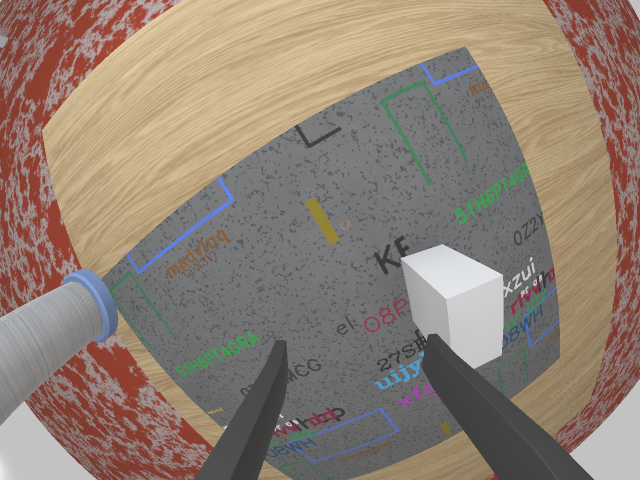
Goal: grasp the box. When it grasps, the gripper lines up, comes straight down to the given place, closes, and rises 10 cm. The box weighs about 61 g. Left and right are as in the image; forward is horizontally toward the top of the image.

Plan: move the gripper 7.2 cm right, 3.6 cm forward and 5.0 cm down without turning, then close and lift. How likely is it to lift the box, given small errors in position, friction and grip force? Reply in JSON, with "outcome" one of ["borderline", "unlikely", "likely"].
{"outcome": "likely"}

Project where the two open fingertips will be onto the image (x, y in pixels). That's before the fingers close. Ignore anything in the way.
[397, 267] and [487, 263]

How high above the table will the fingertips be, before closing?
4.5 cm

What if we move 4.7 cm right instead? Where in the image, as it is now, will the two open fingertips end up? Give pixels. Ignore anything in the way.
[372, 356] and [488, 340]
